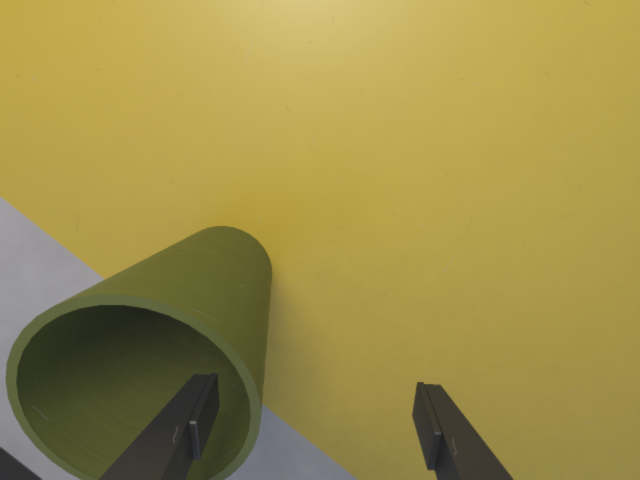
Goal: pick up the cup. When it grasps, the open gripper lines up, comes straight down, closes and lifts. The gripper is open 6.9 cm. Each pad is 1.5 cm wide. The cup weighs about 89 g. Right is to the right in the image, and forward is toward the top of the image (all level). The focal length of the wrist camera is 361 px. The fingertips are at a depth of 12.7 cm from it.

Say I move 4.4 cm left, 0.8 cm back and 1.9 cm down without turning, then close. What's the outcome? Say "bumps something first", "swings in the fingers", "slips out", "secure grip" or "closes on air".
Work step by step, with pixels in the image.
Open fingertips: (127, 371) and (294, 378)
Their height above the table: 8.9 cm
Way in: clear.
The fingers overlap it by 2.6 cm from their tips.
Width at the pads: 0.6 cm
Once gripped, the pads press on it head-on.
Weight: about 89 g
Center of mass: (195, 315), 4.0 cm horizontally from the middle of where it's gripped
The pads can hold that.
Answer: secure grip

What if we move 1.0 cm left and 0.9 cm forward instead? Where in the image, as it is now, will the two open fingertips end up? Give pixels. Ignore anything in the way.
(187, 368) and (387, 376)

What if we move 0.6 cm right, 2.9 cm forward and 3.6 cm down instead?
(250, 273) and (414, 280)

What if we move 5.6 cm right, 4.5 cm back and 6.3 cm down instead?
(358, 376) and (482, 381)

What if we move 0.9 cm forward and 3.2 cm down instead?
(238, 319) and (399, 326)
